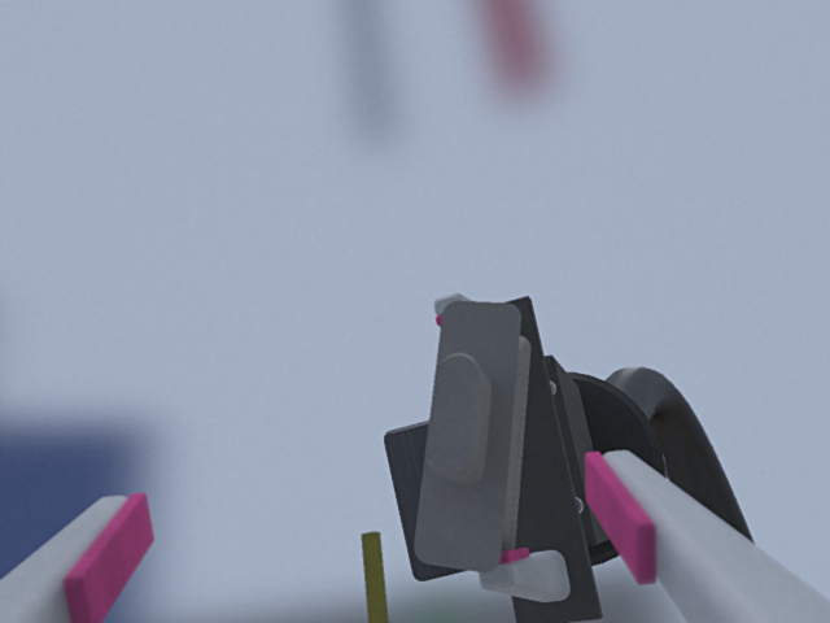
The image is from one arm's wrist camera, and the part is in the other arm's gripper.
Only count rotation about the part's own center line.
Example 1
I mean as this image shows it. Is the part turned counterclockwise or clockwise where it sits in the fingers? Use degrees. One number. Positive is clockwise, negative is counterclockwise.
16

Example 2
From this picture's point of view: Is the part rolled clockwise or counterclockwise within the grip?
clockwise

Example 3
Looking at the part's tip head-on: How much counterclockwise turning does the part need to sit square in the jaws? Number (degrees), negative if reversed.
16
